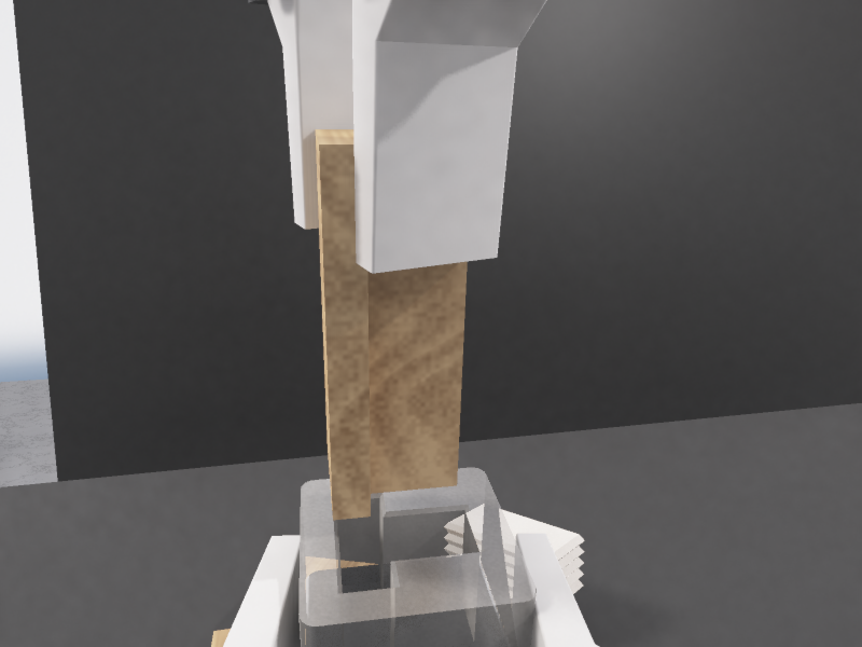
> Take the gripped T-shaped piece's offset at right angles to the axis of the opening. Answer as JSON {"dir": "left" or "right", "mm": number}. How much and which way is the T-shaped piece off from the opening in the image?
{"dir": "left", "mm": 3.2}

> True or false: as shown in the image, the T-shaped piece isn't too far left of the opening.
False

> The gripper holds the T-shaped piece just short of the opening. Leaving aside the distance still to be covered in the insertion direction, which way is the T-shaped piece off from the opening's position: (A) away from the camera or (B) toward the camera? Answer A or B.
A

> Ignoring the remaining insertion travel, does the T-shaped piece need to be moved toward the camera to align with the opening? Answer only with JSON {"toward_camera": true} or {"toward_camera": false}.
{"toward_camera": true}
